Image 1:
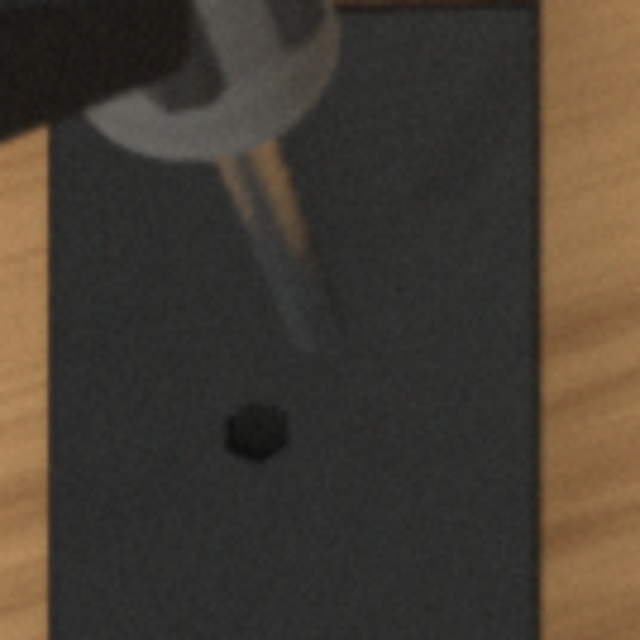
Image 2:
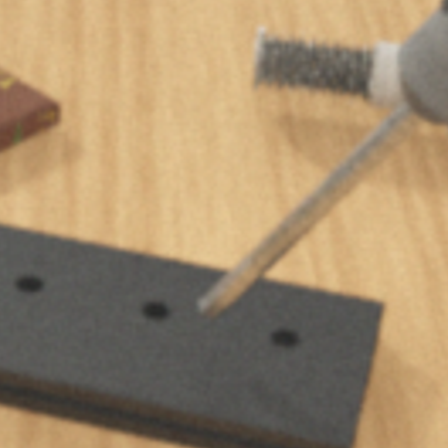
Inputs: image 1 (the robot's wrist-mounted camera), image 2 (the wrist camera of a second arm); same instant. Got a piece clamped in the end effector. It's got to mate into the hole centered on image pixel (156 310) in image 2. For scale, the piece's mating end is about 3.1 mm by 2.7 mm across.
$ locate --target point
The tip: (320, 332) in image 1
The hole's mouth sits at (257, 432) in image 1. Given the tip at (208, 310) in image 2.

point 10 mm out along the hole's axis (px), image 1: (232, 473)
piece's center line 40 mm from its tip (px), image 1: (211, 58)

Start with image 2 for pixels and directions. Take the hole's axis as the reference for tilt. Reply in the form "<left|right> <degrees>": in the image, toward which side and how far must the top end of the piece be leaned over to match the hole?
left 31.6

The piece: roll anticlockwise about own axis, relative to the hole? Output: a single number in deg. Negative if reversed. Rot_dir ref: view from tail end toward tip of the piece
0.0

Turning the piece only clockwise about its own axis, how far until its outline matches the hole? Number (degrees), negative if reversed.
0.0
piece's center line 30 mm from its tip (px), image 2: (373, 150)
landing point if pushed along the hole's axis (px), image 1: (330, 317)

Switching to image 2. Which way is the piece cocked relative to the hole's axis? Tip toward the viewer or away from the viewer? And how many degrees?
away, 4.2°

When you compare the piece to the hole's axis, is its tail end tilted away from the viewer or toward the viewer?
toward
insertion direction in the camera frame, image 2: [-0.05, 0.80, 0.60]

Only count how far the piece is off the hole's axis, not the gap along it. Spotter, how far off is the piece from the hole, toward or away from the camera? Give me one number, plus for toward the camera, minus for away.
+5 mm

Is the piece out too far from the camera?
No

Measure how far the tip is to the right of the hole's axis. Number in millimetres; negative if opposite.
+6

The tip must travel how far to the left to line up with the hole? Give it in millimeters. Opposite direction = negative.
+6
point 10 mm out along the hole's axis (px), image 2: (161, 244)
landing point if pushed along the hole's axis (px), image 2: (204, 342)

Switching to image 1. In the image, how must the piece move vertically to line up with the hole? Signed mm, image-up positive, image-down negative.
-7 mm

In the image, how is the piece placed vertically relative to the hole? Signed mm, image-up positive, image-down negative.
+7 mm
